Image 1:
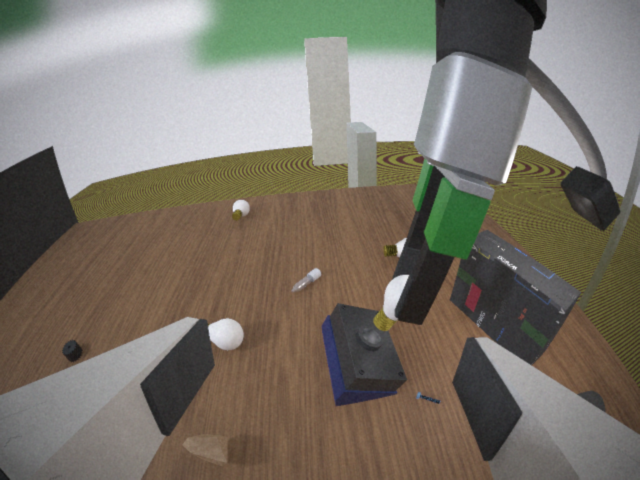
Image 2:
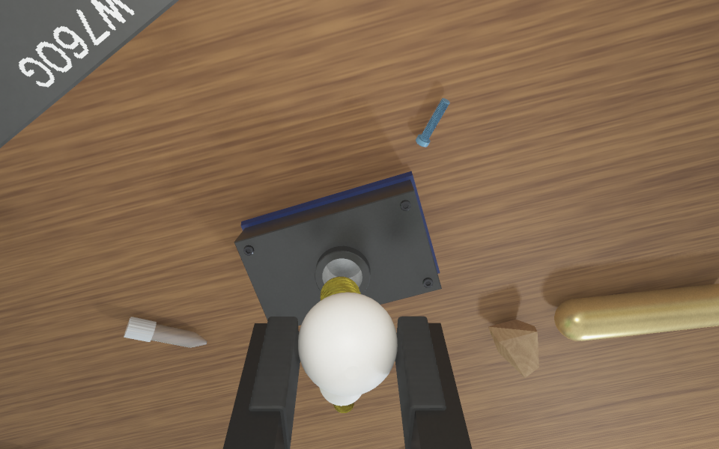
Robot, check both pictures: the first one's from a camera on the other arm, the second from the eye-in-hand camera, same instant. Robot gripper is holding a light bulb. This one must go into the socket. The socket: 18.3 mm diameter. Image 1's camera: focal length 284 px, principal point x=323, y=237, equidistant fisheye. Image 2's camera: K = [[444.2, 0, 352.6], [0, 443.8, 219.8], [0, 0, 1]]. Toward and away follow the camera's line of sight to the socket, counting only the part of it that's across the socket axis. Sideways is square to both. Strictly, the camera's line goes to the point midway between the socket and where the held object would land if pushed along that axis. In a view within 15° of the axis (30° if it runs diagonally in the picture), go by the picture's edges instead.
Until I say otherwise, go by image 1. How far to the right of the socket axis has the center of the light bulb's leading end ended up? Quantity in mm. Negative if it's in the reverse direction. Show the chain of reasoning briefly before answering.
Leading end at x=381, y=323, socket at x=371, y=336
Gap along the axis ≈ 16.8 mm
Pushed straight in, it lands at x=371, y=336
Its miss has a component of 0.4 px to the right
Scale that way ≈ 1.11 px/mm
Offset = 0.4 / 1.11 = 0.4 mm
Final answer: 0.4

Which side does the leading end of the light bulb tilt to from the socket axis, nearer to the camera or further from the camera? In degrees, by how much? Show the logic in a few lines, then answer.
Leading end at x=381, y=323
20 mm back along its center line: x=394, y=309
If it were straight, that would be at x=393, y=307
The difference has a component of 1.4 px nearer to the camera
At about 0.63 px/mm, that's 1.4 / 0.63 = 2.2 mm
Its back end leans asin(2.2 / 20) = 6° that way, so its leading end points further from the camera
Final answer: Further, 6 degrees

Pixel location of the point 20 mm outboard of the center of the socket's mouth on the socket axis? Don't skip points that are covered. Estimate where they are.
x=382, y=320

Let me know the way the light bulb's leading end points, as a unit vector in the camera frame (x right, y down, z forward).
[-0.39, 0.74, 0.55]

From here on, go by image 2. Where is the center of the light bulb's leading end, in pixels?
x=339, y=293

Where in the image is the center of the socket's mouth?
x=342, y=276

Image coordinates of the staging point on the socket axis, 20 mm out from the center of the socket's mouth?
x=339, y=298

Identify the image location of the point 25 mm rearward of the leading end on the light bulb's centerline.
x=344, y=324

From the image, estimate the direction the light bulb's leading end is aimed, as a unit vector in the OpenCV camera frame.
[-0.10, -0.28, 0.95]

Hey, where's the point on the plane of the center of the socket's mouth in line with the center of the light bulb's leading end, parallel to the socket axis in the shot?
x=342, y=276

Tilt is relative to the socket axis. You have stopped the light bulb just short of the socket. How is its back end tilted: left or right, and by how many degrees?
Right, 7°

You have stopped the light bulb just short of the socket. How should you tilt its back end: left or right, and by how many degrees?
Left, 7°
